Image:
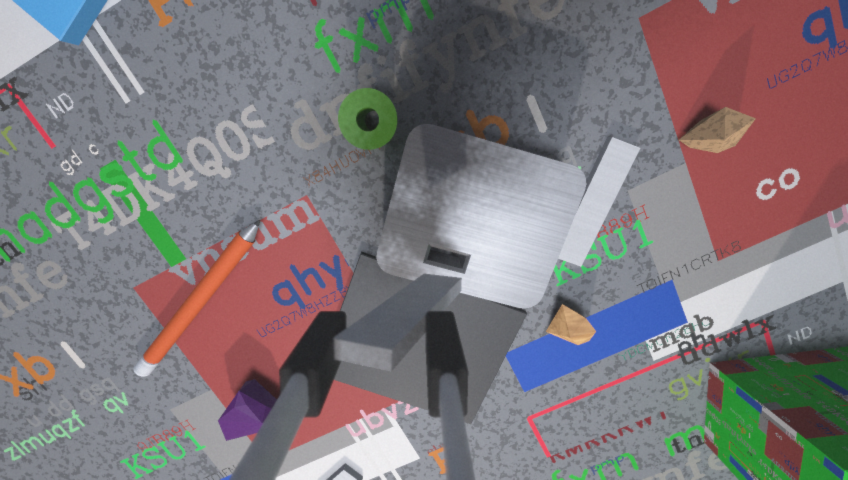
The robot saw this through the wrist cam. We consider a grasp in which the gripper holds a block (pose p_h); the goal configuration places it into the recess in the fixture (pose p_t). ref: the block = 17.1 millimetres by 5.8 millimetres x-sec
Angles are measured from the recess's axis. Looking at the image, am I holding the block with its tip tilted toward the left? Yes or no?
No
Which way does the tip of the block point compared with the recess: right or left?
Right
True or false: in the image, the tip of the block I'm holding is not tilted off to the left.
True
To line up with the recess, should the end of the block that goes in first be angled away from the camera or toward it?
toward
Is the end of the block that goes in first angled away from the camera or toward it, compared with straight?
away
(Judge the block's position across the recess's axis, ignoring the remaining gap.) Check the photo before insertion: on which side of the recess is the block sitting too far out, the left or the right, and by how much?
The left, 4.2 mm
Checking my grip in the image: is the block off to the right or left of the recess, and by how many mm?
Left, 4.2 mm
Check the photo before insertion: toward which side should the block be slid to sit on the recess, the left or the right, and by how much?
The right, 4.2 mm
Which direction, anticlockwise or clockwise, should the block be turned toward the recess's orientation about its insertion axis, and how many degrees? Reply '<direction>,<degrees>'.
clockwise,16
